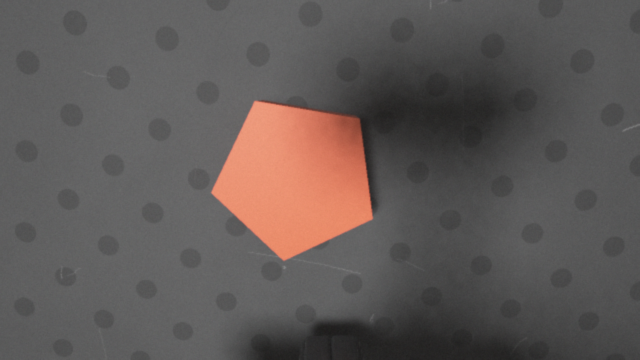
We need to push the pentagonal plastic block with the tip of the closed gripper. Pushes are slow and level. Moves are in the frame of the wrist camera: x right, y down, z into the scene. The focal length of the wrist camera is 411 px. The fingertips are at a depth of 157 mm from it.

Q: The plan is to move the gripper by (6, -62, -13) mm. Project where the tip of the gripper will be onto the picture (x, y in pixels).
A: (350, 196)

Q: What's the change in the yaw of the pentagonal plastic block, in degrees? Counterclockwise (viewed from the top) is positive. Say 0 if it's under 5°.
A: 25

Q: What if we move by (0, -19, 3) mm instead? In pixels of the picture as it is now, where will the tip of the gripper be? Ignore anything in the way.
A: (330, 304)

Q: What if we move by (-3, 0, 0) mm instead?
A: (324, 357)
